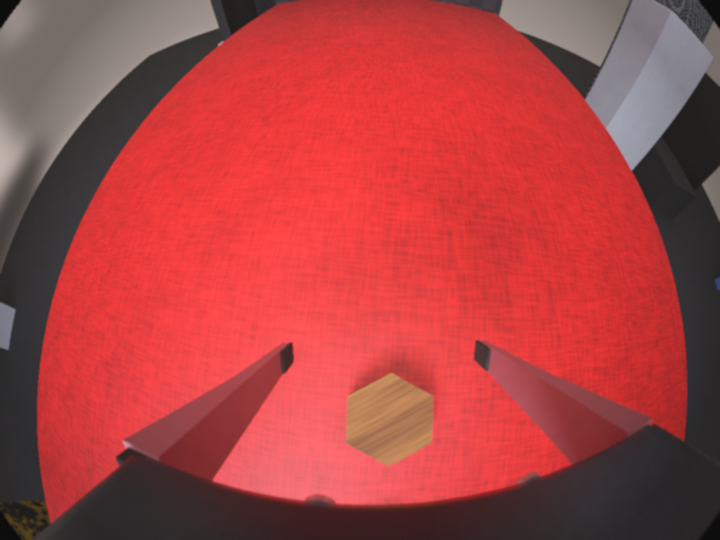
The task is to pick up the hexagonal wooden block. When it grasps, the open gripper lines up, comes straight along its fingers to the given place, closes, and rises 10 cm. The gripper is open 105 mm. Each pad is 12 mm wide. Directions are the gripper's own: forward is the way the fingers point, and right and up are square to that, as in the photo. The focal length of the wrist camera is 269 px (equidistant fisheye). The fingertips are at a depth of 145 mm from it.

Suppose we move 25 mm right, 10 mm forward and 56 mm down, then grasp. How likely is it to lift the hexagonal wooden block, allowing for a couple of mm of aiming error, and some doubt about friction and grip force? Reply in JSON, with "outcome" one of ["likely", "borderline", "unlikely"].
{"outcome": "likely"}
